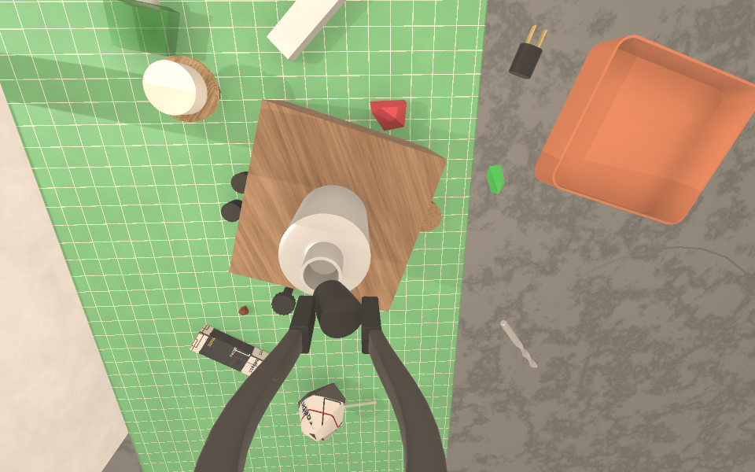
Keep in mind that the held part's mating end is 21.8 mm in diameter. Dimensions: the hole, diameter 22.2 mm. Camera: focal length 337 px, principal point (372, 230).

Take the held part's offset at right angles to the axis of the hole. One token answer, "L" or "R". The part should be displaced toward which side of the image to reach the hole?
L
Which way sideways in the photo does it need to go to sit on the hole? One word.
left
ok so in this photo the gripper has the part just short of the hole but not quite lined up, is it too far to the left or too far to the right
too far to the right
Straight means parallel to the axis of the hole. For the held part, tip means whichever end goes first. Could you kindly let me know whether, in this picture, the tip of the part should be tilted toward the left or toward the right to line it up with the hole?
The tip should be tilted toward the right.
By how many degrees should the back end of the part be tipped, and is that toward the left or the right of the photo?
20°, toward the left.
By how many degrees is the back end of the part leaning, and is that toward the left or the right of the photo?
20°, toward the right.
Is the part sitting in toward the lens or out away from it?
in
